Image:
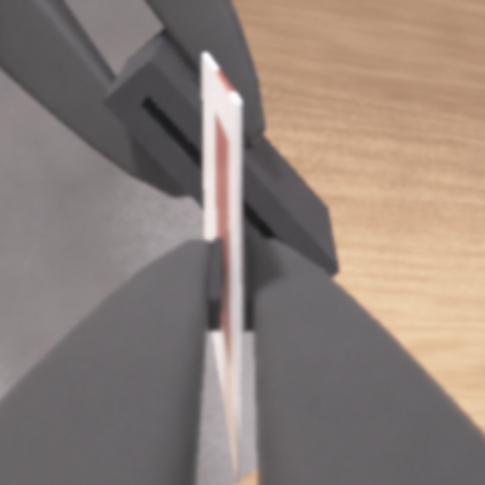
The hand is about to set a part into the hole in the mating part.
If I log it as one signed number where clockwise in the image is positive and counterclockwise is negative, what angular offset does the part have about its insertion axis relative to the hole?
41°
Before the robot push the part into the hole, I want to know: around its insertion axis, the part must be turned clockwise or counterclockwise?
Counterclockwise
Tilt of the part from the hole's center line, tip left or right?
Left
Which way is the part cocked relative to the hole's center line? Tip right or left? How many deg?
Left, 5°
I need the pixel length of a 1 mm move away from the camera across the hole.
4.0
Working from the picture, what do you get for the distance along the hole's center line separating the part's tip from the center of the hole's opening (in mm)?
4 mm
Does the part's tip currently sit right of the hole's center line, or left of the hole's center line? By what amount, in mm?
Left, 5 mm
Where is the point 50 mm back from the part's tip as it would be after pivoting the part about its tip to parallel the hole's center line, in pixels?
[190, 272]
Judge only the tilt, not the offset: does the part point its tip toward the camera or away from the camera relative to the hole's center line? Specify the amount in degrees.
Away, 9°
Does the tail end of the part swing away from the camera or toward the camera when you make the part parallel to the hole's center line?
Away
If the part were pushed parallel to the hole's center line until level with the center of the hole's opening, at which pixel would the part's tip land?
[207, 166]
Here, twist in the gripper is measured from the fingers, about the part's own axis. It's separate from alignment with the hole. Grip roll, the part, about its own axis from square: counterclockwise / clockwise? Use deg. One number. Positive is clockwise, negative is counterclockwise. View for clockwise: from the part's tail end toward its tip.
0
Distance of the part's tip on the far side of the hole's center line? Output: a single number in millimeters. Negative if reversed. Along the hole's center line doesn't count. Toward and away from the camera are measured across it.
-5
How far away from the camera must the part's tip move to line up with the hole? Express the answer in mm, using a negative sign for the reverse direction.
+5
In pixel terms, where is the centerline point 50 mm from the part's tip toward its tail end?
[220, 230]
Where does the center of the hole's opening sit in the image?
[225, 188]
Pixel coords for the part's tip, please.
[206, 172]
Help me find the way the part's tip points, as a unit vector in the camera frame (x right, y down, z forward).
[-0.08, -0.20, 0.98]
